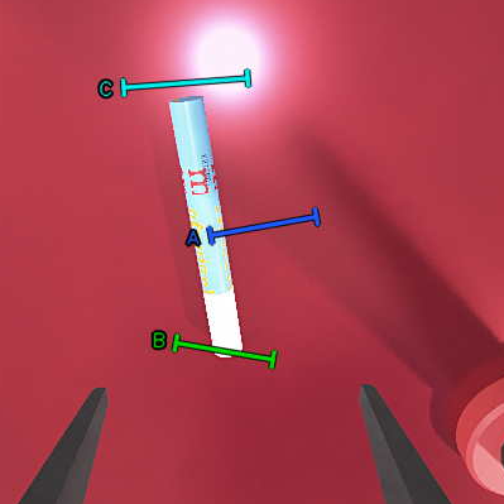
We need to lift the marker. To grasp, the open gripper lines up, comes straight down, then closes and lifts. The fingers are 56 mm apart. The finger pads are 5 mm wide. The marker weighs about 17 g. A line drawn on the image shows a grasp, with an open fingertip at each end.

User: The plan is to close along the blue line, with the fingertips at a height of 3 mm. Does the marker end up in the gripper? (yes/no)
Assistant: no
